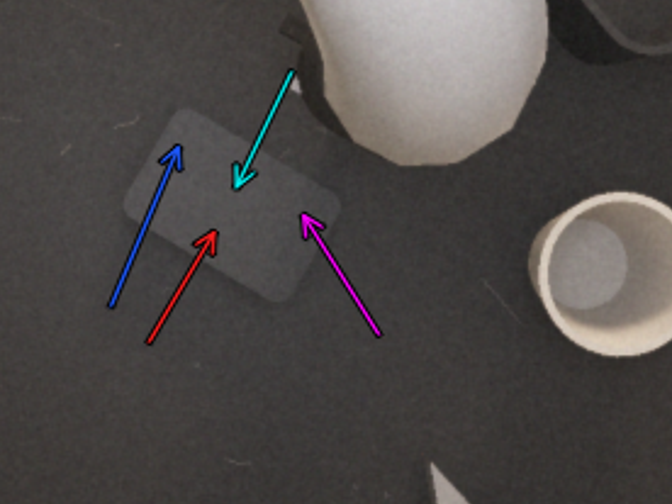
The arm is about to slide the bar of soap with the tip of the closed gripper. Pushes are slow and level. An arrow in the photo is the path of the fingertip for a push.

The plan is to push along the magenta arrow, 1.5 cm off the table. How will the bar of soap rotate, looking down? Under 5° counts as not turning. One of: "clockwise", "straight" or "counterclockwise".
counterclockwise
